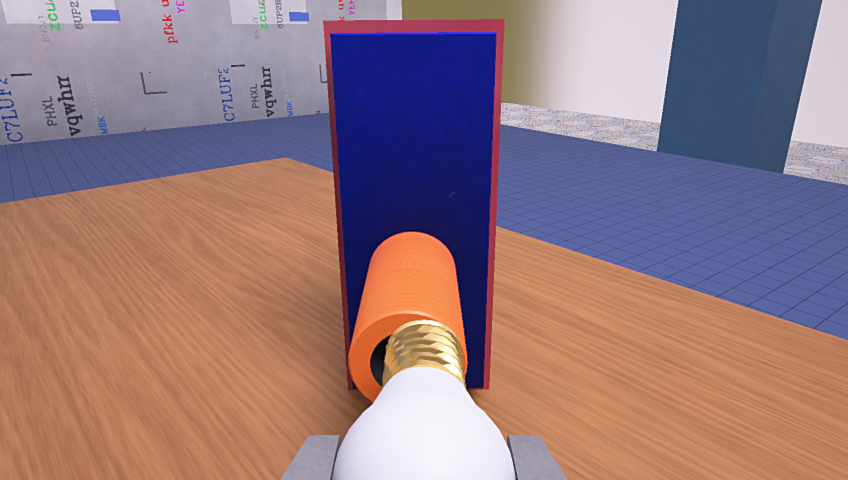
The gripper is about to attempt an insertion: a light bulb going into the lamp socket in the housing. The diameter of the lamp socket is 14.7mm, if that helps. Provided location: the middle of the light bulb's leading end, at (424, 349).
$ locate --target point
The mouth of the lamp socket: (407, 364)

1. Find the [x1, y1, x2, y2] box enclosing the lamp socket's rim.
[370, 331, 445, 395]
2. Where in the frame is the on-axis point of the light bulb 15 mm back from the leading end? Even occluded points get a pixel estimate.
(424, 406)
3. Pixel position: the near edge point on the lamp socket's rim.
(408, 331)
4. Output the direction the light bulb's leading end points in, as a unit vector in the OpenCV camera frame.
[0.00, -0.42, 0.91]
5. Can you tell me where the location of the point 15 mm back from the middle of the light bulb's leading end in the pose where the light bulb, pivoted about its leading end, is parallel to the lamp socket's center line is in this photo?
(424, 401)
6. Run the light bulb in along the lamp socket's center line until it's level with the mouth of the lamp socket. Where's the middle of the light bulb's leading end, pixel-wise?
(424, 336)
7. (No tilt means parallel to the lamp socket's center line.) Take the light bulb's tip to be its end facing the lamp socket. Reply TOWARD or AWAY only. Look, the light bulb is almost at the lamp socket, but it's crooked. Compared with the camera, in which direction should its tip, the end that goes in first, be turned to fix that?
AWAY
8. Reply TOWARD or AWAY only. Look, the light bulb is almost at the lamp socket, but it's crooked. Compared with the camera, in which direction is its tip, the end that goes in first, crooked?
TOWARD
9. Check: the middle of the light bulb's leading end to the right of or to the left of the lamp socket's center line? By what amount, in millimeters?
right, 3.0 mm
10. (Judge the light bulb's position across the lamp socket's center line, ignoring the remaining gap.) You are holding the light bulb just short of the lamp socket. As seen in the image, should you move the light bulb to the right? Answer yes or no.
No
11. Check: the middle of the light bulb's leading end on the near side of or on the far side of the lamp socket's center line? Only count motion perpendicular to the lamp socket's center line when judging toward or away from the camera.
near side
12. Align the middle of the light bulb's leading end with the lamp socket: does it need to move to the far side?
yes
